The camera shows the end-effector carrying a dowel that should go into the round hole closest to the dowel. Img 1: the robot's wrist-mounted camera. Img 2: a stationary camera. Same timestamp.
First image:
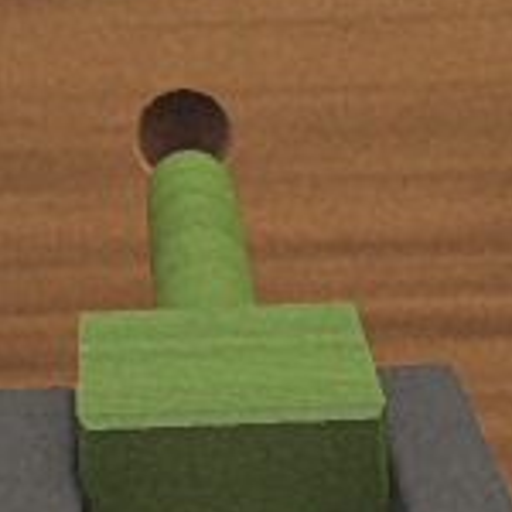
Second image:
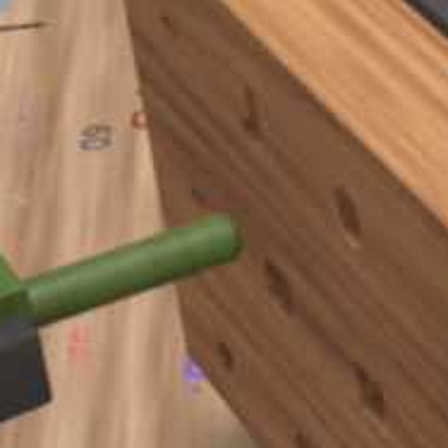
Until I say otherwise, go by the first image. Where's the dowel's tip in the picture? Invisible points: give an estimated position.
(189, 188)
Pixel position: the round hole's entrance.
(184, 137)
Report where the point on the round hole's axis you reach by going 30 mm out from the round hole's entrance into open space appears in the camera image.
(200, 327)
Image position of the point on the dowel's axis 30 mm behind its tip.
(218, 416)
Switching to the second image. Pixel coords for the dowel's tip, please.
(234, 234)
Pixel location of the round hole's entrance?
(346, 216)
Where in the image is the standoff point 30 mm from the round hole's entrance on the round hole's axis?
(147, 288)
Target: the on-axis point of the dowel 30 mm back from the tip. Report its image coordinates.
(29, 304)
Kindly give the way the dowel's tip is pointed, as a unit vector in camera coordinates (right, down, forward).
[0.89, -0.31, 0.33]
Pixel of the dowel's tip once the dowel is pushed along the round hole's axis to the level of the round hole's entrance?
(343, 195)
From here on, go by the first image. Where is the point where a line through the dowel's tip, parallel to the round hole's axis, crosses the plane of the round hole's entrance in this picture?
(181, 100)
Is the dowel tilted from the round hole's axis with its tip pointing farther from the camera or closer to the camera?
Farther
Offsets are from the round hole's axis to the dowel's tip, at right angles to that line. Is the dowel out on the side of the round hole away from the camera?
No
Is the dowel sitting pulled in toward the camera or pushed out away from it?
Pulled in toward the camera, 3 mm.
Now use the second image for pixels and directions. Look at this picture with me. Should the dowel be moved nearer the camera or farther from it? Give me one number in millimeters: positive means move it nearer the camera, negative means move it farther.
-2 mm
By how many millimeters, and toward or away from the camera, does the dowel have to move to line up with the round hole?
2 mm away from the camera.
